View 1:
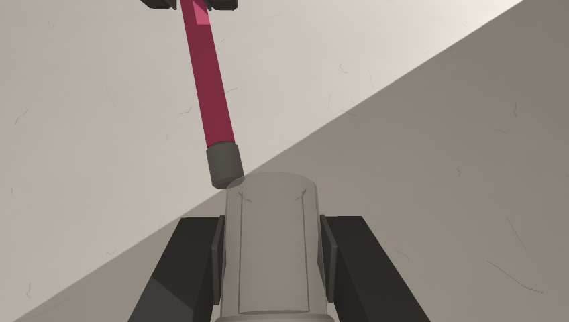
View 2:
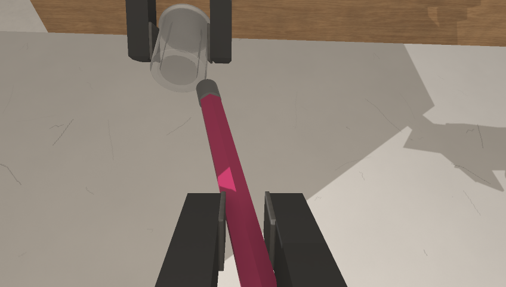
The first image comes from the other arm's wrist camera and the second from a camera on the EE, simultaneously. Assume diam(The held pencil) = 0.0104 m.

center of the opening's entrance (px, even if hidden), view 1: [272, 190]
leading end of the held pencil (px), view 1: [229, 185]
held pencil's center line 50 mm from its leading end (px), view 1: [202, 51]
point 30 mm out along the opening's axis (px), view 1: [270, 108]
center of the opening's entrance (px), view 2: [178, 72]
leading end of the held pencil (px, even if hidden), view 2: [206, 87]
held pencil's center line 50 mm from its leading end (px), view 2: [225, 160]
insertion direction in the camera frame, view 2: [-0.02, -0.80, 0.60]
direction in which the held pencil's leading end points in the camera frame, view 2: [-0.24, -0.67, 0.70]
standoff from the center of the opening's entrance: 4 mm
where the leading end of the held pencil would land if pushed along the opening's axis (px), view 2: [207, 81]
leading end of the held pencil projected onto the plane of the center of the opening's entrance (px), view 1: [228, 197]
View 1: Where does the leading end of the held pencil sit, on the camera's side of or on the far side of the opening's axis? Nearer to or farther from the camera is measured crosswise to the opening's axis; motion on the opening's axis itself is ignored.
far side
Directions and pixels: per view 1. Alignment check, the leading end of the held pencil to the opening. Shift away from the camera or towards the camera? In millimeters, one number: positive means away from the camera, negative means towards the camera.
-6
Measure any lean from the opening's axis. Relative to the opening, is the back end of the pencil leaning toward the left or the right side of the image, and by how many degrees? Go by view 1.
Toward the left side, 13 degrees
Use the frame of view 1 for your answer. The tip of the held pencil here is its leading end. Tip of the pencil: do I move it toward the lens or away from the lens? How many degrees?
Toward the lens, 9°
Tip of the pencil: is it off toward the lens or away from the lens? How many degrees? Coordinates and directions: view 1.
Away from the lens, 9°
